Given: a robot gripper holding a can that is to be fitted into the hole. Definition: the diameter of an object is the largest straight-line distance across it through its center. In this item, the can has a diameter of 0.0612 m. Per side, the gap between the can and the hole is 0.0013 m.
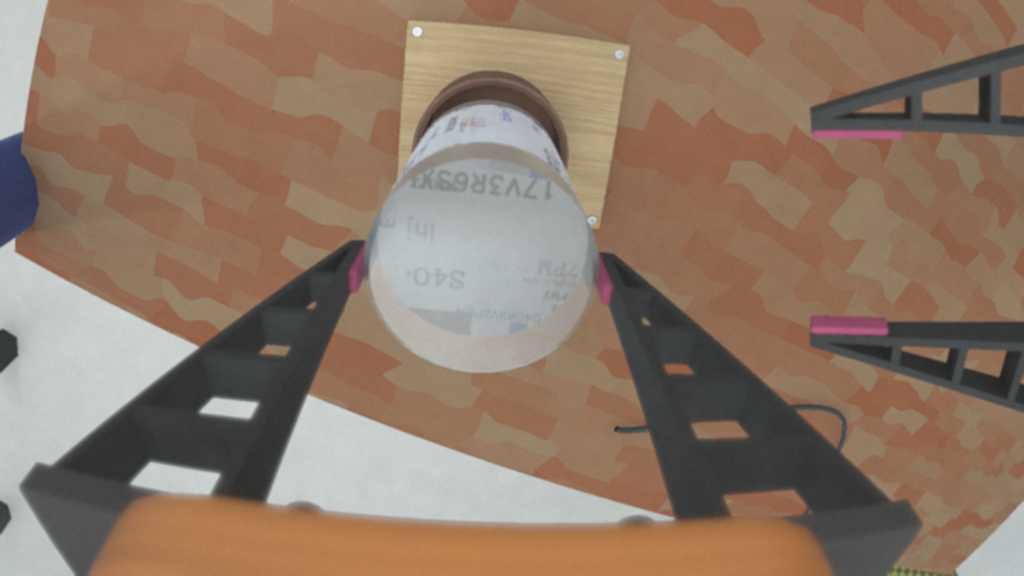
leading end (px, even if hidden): (486, 169)
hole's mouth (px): (490, 155)
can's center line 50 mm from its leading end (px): (484, 207)
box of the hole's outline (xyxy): [419, 85, 561, 222]
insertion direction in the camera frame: [-0.03, -0.46, 0.89]
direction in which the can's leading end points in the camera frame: [-0.02, -0.46, 0.89]

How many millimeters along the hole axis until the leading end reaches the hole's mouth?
Unclear when looking along the axis: about 0 to 18 mm. A look from the side would settle it.
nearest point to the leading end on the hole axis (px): (490, 162)
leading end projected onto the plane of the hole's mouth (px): (486, 162)
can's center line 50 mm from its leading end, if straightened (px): (485, 206)

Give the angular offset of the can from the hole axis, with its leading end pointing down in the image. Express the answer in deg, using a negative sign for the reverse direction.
0

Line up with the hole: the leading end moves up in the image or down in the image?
up
